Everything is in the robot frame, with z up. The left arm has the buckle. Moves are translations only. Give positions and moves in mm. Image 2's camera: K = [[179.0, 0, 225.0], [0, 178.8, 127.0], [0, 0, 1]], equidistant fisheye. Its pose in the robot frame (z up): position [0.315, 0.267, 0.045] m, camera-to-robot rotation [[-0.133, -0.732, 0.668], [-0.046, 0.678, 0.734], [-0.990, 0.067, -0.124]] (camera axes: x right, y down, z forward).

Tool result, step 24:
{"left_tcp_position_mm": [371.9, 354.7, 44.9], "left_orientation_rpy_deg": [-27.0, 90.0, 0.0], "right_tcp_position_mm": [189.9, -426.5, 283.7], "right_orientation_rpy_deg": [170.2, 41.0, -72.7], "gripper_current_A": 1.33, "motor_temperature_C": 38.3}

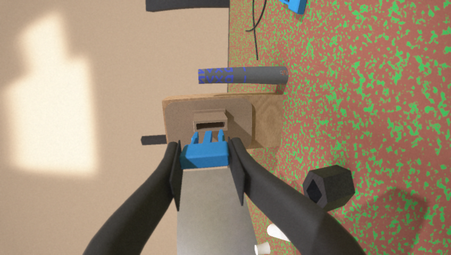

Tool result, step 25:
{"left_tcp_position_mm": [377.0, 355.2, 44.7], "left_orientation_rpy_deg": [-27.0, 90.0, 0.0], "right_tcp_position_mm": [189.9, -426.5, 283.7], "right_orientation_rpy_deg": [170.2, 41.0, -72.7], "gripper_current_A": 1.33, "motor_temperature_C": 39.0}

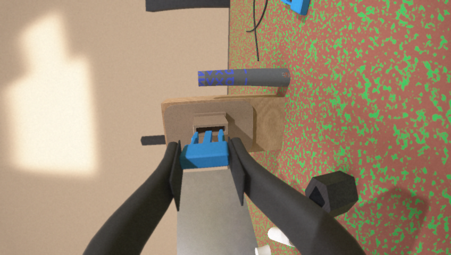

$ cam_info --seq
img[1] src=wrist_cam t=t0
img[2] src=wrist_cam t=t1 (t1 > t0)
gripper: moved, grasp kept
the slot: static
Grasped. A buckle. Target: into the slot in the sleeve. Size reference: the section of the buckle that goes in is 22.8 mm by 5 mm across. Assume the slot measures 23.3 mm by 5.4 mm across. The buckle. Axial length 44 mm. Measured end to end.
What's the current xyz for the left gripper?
[377.0, 355.2, 44.7]
